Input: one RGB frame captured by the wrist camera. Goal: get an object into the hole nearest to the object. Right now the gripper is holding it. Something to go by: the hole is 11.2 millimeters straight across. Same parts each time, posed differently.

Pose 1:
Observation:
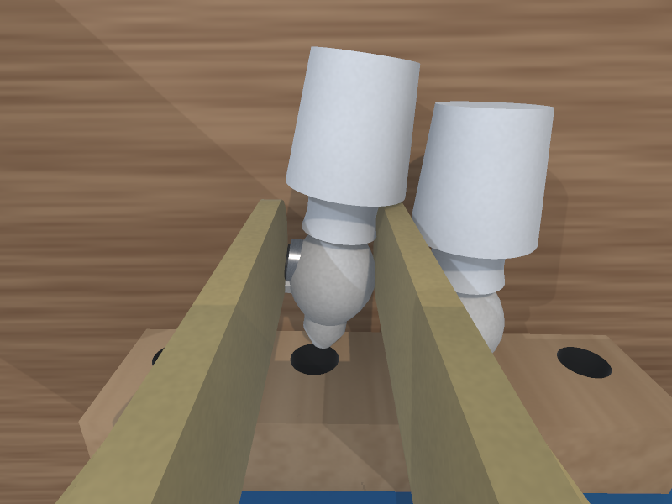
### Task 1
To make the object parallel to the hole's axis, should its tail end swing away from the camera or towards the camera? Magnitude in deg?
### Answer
away, 0.6°
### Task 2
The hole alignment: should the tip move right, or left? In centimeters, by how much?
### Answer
left, 0.2 cm
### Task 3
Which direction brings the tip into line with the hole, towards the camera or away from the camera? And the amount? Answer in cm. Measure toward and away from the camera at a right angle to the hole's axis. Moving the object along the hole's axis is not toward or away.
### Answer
towards, 0.6 cm
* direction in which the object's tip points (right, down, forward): [-0.14, 0.90, 0.40]

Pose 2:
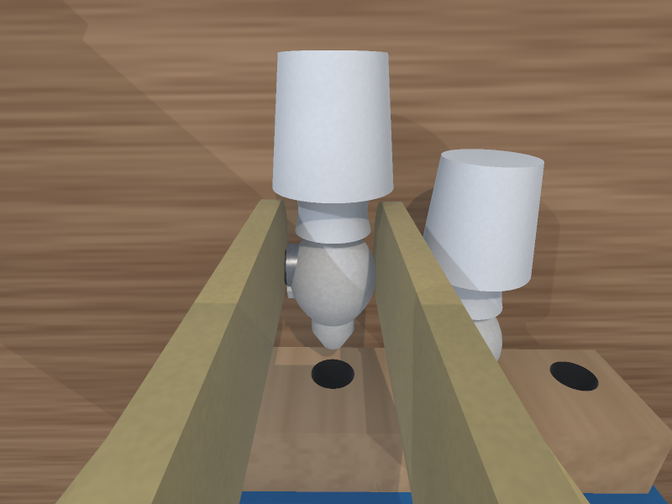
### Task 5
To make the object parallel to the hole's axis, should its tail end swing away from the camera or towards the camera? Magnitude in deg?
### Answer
towards, 0.1°
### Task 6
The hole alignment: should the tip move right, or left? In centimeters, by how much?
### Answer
0.0 cm
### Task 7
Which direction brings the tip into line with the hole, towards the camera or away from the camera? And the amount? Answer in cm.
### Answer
away, 0.2 cm
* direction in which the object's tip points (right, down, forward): [0.00, 0.91, 0.40]
